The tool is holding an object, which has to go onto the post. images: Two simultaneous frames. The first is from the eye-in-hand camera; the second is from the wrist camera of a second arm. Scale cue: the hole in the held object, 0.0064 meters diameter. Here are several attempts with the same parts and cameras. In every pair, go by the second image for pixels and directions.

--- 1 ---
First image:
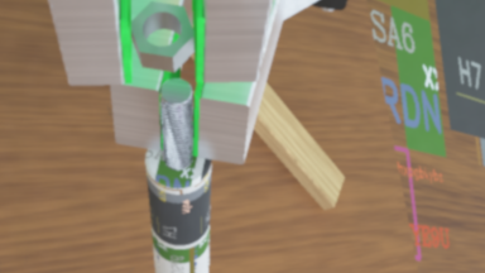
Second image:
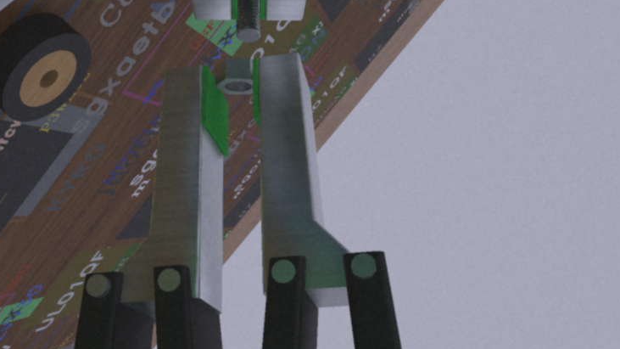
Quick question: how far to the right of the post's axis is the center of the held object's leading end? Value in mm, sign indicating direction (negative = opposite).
-2.4
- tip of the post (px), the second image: (248, 36)

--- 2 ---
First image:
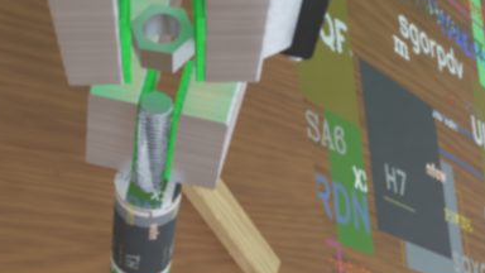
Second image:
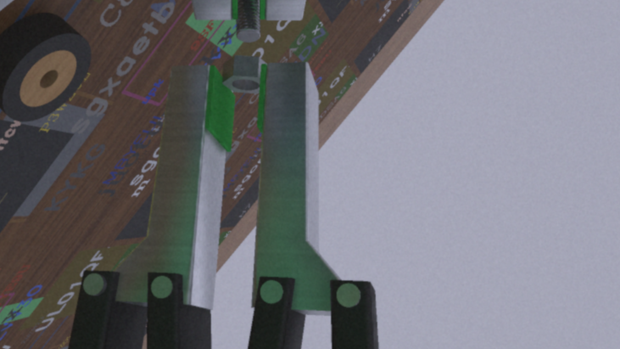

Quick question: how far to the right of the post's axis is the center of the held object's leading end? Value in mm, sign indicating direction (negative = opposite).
-0.3
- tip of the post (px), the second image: (248, 36)

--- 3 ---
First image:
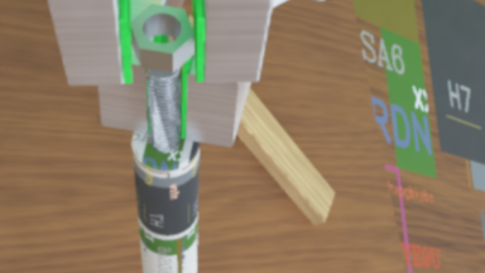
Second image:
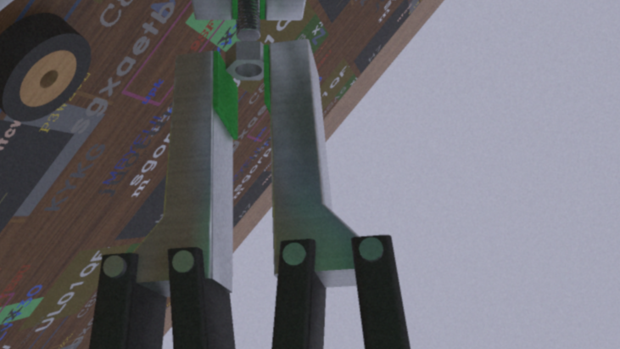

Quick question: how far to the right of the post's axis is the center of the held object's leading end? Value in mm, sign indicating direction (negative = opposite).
0.0
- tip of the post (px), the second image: (248, 36)
